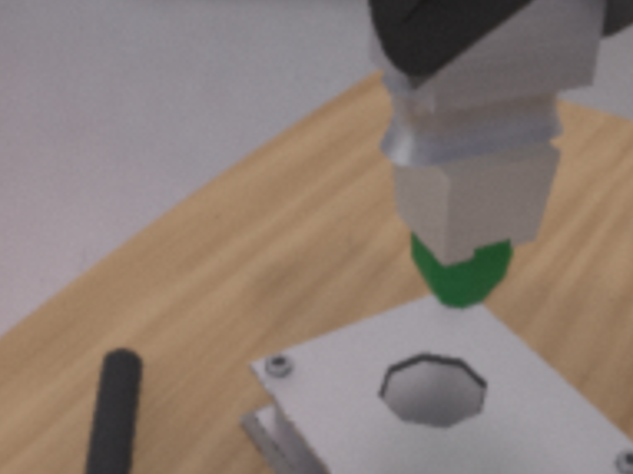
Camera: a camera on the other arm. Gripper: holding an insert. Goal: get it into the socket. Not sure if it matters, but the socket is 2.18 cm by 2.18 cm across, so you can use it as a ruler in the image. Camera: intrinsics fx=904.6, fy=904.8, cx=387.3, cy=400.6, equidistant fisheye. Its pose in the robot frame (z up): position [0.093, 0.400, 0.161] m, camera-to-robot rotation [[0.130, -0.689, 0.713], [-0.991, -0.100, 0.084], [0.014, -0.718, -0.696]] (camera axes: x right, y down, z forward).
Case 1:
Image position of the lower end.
[458, 291]
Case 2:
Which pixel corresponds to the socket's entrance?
[433, 389]
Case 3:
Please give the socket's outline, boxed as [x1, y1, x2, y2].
[383, 355, 483, 425]
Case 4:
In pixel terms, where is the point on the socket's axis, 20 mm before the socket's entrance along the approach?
[438, 319]
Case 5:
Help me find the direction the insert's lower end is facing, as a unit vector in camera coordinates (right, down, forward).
[-0.03, 0.70, 0.72]
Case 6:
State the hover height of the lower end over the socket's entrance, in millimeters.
25
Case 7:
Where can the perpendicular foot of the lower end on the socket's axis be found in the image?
[439, 300]
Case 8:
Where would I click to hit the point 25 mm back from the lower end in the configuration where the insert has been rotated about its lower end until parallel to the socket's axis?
[466, 188]
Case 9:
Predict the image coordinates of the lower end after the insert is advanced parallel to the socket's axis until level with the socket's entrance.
[451, 379]
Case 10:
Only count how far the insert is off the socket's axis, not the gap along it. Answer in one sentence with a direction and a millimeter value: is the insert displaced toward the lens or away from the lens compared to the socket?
It is displaced 4 mm away from the lens.
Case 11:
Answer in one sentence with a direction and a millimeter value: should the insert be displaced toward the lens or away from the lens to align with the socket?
It should be displaced 4 mm toward the lens.
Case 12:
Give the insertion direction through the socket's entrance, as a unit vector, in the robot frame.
[0.00, 0.00, -1.00]
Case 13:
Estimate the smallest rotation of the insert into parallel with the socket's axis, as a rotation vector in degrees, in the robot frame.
[-1, 1, 0]
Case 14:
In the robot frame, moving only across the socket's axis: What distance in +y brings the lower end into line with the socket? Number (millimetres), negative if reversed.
+4
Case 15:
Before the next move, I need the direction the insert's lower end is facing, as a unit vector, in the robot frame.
[0.03, 0.02, -1.00]
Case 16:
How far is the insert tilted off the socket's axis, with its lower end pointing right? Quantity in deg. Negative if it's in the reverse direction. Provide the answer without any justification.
-1
